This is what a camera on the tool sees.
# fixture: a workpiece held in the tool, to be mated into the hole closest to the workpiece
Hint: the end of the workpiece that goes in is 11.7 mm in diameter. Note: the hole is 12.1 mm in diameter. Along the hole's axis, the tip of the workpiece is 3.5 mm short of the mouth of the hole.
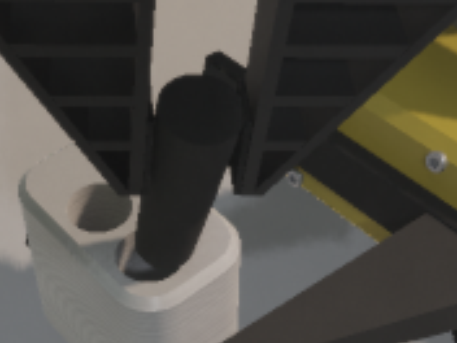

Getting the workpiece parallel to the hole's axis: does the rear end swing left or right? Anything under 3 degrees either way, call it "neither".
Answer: Left
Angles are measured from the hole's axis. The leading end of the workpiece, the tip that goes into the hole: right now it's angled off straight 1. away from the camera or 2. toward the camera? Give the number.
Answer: 1
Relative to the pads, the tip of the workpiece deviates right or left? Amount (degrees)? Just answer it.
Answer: 4 degrees left
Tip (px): (164, 242)
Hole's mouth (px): (149, 254)
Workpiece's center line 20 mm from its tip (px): (182, 178)
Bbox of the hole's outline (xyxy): [114, 227, 184, 282]
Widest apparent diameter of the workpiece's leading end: 61 px
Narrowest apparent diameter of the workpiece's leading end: 52 px
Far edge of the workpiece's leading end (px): (163, 216)
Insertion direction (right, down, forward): [0.07, 0.68, 0.73]
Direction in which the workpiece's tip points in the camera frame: [-0.09, 0.54, 0.84]
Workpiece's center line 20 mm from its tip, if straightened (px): (159, 160)
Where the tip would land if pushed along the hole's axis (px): (165, 255)
